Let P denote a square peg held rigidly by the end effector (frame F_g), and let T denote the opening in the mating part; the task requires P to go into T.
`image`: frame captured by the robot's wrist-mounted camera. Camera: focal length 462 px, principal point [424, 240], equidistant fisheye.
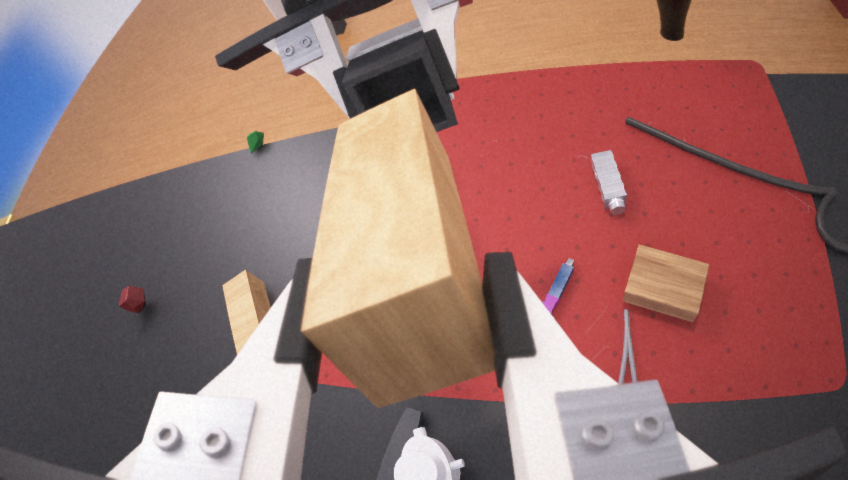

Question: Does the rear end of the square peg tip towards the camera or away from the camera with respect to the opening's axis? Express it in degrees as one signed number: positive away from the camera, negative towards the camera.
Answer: -1.0

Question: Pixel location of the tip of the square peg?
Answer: [394, 140]

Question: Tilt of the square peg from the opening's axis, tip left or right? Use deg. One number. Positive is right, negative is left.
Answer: -1.7

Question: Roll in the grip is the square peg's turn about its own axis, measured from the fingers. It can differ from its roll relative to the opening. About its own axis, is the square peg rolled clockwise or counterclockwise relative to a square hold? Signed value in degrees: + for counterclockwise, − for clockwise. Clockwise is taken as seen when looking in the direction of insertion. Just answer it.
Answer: 22.9

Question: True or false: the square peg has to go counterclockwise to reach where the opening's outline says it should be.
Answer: False.

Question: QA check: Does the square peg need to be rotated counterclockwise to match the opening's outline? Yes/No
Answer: No

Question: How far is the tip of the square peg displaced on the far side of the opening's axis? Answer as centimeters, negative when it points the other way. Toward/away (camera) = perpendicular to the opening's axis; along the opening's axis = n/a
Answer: 0.10

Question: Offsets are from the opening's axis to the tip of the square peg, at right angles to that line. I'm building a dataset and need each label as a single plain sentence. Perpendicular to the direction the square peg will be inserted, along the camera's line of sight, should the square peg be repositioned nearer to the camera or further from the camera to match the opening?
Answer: It should be repositioned nearer to the camera.

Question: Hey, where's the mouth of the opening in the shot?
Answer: [401, 103]

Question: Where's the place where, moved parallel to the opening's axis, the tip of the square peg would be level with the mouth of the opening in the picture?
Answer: [395, 105]

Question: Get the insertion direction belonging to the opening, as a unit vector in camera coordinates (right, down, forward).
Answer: [-0.05, -0.62, 0.79]

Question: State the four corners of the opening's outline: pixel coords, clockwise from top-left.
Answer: [353, 86], [421, 58], [447, 120], [383, 145]

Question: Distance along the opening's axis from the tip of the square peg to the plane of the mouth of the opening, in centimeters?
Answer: 3.02 cm

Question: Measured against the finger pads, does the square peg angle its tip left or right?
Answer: Left

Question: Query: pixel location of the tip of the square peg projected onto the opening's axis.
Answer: [401, 138]
